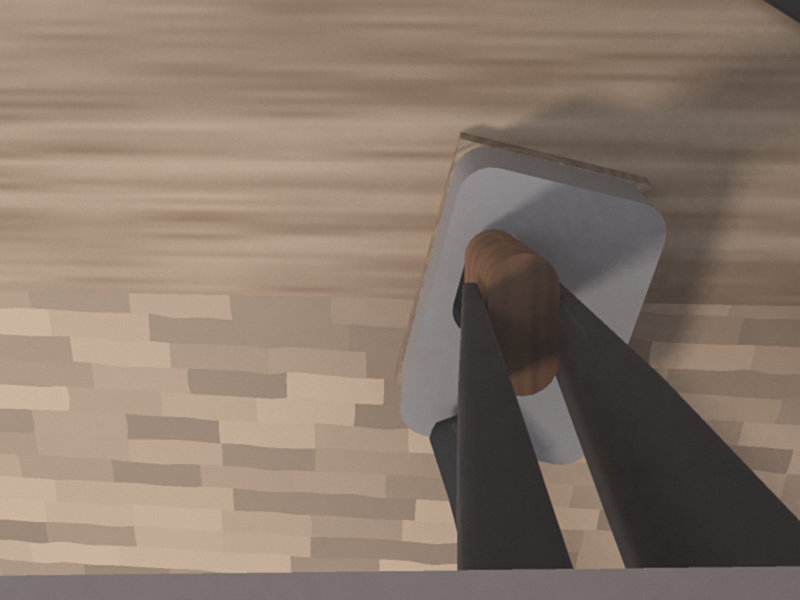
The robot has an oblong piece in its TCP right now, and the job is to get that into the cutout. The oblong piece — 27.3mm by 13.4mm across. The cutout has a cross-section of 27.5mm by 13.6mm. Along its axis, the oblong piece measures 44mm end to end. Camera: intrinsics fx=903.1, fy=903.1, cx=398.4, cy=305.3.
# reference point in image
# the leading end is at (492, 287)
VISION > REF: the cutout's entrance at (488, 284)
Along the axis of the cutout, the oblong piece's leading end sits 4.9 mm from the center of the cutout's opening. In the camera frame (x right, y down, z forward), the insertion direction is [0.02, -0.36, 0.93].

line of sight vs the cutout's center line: 20.2°
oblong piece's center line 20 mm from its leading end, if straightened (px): (500, 318)
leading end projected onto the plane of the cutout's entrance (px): (491, 280)
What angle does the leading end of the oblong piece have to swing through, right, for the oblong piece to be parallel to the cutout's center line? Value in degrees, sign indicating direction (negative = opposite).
5.0
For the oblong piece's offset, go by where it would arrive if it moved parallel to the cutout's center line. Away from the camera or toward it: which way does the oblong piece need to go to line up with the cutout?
away
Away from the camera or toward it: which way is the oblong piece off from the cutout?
toward
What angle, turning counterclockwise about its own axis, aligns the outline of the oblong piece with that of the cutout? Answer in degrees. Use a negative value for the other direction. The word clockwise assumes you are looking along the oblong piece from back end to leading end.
-14.2
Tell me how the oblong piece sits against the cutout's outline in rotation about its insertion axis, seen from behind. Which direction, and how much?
Counterclockwise, 14.2 degrees
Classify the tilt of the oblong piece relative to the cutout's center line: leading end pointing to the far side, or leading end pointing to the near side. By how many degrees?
9.4° to the far side
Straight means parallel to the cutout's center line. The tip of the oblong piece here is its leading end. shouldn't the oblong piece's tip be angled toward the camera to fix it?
yes
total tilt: 10.7°
